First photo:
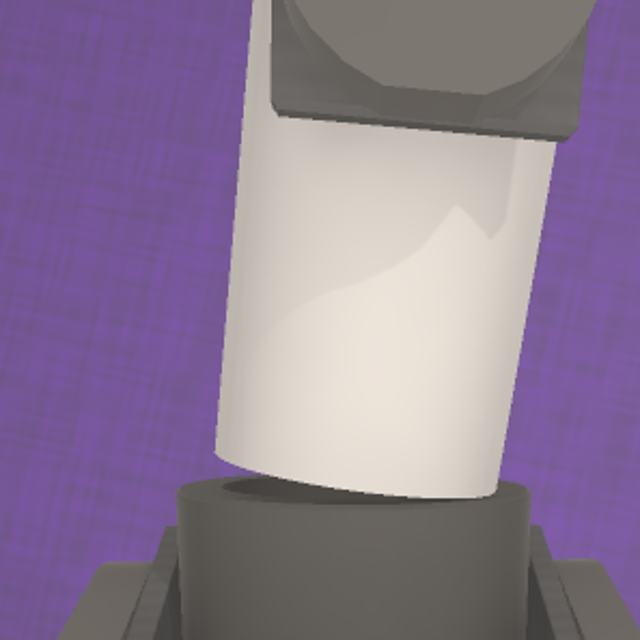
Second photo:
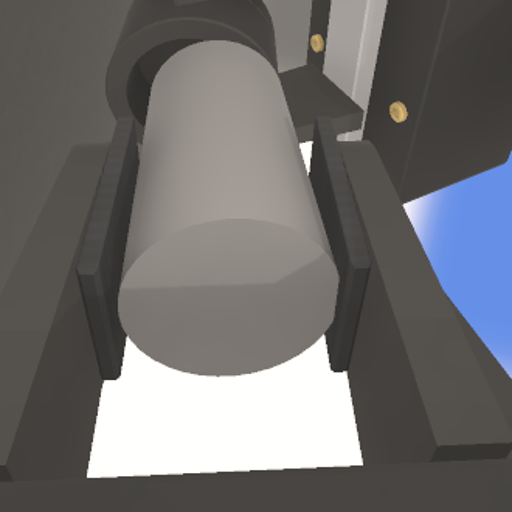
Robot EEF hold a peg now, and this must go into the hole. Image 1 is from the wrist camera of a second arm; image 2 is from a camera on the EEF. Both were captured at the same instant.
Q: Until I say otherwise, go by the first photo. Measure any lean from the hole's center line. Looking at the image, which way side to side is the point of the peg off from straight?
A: Left

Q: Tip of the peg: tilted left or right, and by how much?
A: Left by 7.5°

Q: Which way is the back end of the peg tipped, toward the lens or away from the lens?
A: Toward the lens

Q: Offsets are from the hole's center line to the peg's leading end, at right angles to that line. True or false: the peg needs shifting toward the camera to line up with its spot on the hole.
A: False

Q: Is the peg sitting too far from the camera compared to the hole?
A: No

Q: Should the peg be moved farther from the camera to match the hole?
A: Yes
